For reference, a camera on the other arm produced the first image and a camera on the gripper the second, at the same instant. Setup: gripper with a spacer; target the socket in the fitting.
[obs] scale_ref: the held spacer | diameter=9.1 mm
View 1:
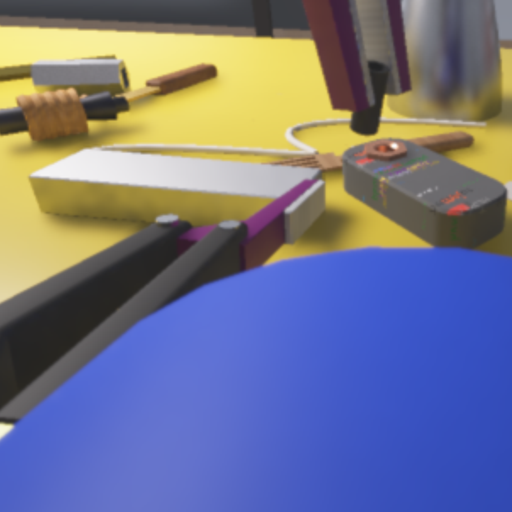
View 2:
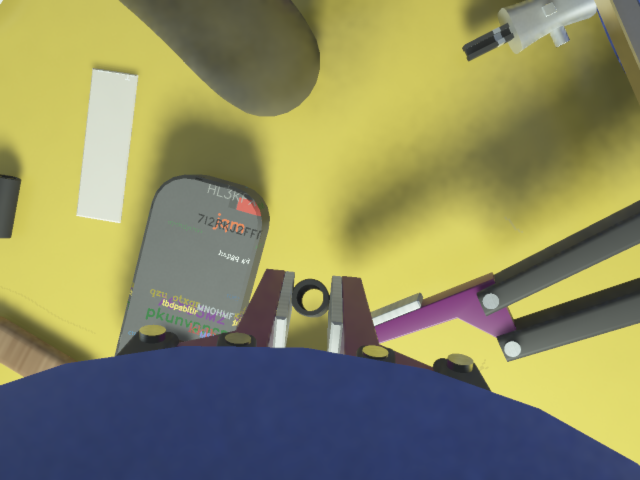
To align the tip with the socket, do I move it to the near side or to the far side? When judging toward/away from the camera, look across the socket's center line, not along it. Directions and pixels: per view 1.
Far side
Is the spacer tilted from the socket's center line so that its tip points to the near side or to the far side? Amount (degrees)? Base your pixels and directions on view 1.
Far side, 10°
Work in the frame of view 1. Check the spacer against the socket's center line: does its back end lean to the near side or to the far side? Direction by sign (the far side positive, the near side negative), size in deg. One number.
-10
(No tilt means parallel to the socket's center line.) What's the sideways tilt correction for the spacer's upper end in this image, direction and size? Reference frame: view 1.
Left, 10°
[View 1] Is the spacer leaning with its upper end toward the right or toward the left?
Its upper end is leaning toward the right.
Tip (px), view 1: [364, 128]
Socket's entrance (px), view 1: [385, 147]
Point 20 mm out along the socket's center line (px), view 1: [385, 105]
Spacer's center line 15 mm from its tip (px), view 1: [371, 85]
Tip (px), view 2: [314, 300]
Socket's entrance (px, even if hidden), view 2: [168, 367]
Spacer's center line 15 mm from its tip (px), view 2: [311, 298]
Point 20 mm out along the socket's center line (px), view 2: [147, 387]
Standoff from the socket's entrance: 30.6 mm
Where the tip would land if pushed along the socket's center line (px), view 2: [322, 281]
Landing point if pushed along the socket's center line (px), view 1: [366, 212]
